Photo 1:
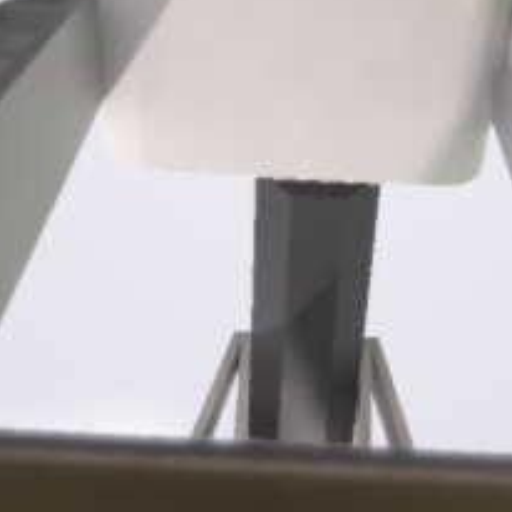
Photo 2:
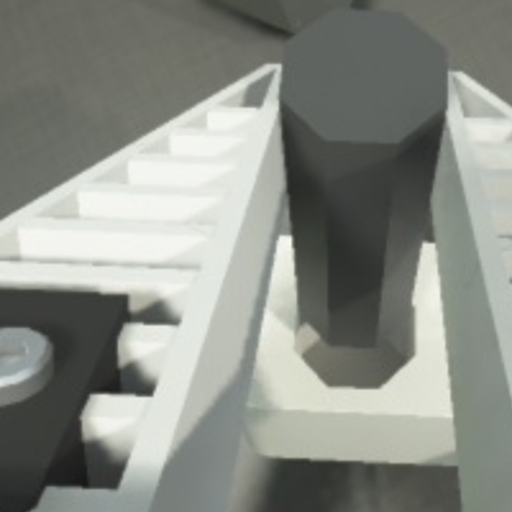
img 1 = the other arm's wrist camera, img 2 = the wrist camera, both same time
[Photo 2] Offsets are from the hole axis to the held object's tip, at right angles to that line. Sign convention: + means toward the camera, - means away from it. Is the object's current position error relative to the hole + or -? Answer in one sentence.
The error is -.
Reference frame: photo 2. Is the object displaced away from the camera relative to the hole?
Yes
